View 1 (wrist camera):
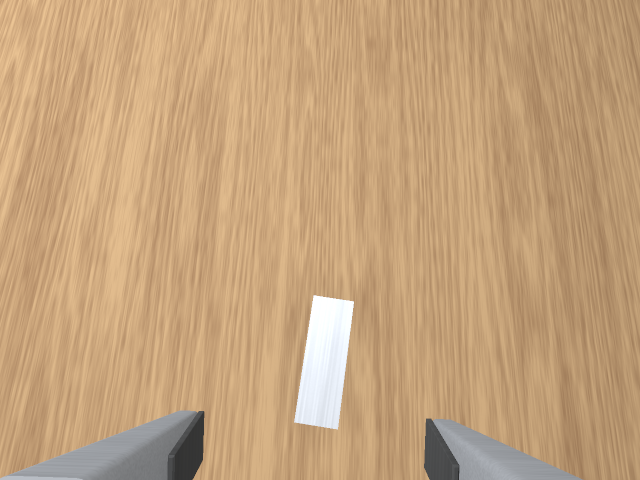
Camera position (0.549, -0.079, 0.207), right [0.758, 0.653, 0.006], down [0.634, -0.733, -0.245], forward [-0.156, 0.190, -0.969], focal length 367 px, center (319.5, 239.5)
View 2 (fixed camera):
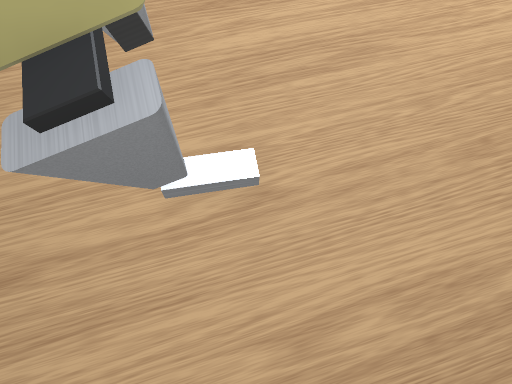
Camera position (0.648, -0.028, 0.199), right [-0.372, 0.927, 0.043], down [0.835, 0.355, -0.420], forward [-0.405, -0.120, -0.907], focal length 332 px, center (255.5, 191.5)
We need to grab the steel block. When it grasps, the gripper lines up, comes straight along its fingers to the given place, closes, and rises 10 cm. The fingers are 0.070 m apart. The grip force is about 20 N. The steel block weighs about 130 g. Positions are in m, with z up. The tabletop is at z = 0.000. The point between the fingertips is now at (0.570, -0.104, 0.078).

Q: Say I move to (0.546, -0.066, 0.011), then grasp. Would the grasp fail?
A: No
